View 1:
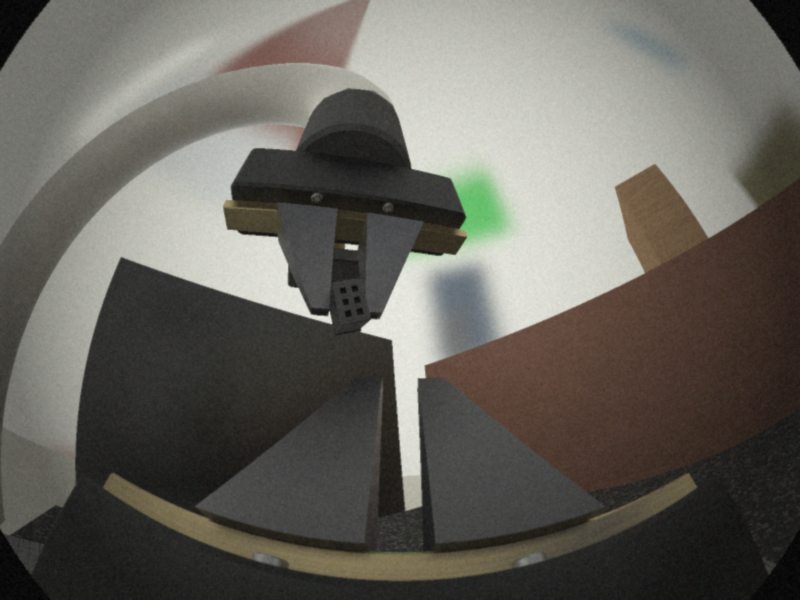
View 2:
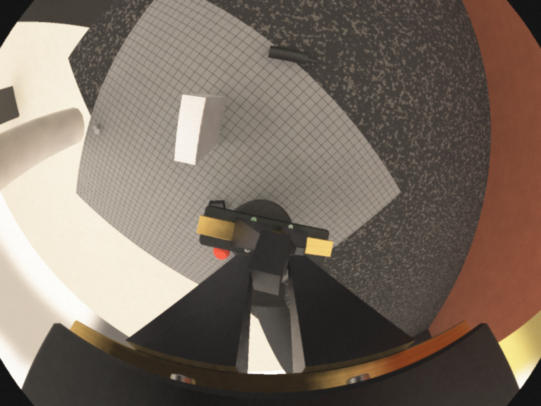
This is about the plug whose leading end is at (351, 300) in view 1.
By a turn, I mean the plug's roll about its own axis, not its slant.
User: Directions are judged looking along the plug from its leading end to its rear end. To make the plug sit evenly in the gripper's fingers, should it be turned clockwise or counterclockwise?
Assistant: clockwise
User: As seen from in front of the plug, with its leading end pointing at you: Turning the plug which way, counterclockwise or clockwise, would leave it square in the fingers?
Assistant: clockwise
